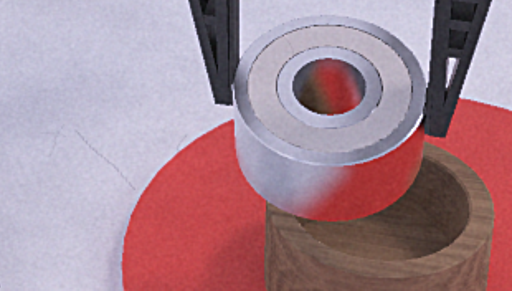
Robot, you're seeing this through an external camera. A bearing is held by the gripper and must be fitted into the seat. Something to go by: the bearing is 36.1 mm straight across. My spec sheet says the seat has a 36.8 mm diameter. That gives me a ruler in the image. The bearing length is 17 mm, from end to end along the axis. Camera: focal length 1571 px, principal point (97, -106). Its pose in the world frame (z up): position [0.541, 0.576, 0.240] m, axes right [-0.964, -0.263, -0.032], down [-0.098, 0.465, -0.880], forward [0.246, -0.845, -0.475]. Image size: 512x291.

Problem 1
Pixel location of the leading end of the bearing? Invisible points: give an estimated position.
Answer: (328, 143)
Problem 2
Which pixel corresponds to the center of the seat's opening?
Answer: (379, 199)
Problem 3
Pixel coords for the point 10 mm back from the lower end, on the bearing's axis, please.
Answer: (328, 110)
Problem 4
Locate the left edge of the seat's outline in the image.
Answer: (290, 191)
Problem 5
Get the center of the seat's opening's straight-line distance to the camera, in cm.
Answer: 33.7 cm
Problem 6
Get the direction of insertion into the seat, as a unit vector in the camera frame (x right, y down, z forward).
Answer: [0.03, 0.88, 0.47]
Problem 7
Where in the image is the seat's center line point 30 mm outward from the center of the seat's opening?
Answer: (387, 79)
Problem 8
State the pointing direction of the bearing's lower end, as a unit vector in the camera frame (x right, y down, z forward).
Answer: [0.09, 0.72, 0.69]
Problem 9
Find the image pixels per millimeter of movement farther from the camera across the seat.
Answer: 3.1
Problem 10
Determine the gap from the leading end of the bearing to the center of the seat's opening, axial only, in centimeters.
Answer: 2.38
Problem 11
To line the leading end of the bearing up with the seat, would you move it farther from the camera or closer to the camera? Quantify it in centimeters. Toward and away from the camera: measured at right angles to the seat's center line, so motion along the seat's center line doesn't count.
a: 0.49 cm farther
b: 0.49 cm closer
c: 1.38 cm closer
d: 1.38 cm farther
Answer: d
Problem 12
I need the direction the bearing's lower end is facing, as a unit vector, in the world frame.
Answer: [0.01, -0.27, -0.96]
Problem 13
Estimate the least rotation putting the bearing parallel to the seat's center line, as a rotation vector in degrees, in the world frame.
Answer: [16, 0, 0]
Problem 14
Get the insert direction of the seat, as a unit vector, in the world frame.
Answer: [0.00, 0.00, -1.00]
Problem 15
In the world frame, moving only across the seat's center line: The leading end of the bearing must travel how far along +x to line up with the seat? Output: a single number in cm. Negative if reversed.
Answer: -0.94
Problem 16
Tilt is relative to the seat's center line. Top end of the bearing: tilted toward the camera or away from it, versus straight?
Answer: Toward
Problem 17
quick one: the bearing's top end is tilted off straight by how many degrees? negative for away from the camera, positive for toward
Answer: +16°
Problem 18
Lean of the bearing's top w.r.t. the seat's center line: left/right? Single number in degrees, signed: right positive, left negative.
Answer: -1
